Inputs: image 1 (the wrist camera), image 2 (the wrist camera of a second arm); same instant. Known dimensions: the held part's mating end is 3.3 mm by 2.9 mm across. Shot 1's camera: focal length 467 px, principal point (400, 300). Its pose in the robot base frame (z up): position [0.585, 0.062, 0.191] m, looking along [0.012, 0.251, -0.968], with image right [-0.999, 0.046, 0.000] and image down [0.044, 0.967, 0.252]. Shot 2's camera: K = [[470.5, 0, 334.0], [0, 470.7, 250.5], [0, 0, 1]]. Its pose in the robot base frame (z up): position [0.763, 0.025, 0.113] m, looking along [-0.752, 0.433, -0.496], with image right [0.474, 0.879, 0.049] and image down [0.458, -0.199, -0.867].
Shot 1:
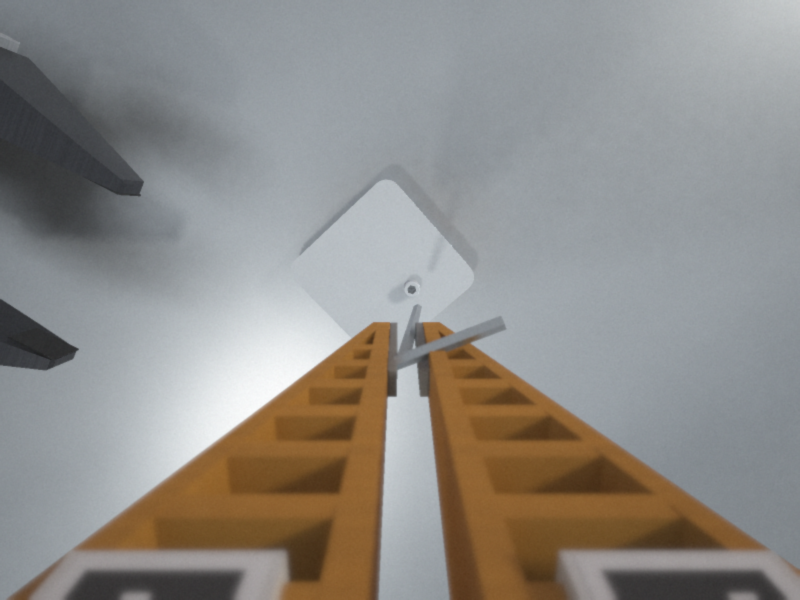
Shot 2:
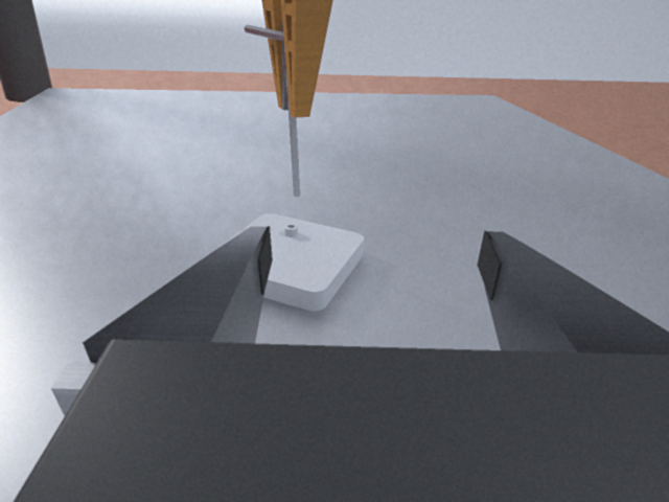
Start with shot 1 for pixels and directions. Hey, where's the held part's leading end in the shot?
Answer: (417, 308)
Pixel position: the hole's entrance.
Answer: (411, 289)
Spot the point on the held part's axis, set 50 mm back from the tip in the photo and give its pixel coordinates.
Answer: (408, 341)
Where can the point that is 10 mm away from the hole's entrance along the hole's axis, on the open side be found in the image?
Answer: (412, 295)
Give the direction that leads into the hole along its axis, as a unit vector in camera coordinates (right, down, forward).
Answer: [0.00, -0.25, 0.97]
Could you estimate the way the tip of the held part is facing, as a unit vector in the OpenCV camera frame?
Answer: [0.09, -0.16, 0.98]
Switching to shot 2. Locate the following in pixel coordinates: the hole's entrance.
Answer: (291, 226)
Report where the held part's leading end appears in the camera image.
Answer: (297, 195)
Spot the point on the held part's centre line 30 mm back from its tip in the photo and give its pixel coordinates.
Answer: (293, 133)
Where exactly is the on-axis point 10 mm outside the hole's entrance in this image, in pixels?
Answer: (291, 206)
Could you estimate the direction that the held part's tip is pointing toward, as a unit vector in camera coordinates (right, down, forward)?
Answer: [0.00, 0.80, 0.60]
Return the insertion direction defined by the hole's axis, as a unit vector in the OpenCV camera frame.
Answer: [-0.05, 0.87, 0.50]
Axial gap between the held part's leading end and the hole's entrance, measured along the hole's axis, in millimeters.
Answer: 14 mm
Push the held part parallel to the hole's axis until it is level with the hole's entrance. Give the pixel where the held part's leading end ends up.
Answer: (296, 223)
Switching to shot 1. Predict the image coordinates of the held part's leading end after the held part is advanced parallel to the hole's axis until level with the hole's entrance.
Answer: (416, 298)
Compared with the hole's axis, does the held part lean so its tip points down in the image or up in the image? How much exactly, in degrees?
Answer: Down, 5.6°
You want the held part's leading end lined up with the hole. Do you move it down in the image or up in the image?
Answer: Up
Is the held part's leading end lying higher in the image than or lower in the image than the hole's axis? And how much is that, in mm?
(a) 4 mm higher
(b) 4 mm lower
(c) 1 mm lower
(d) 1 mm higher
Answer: b
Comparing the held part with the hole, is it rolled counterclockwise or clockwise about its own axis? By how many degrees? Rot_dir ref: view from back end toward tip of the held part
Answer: Can't tell exactly from this view: probably between 23.0° clockwise and 5.0° counterclockwise. A closer look or another angle would help.
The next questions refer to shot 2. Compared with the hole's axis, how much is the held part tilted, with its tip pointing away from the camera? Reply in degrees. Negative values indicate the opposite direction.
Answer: 6.7
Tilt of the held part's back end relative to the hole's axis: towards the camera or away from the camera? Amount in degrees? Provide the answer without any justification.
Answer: Towards, 6.7°
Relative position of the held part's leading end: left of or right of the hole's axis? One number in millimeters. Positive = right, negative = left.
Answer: 3
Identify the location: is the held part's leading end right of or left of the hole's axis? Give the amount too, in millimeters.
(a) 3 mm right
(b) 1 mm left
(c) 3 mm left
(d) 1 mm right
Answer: a
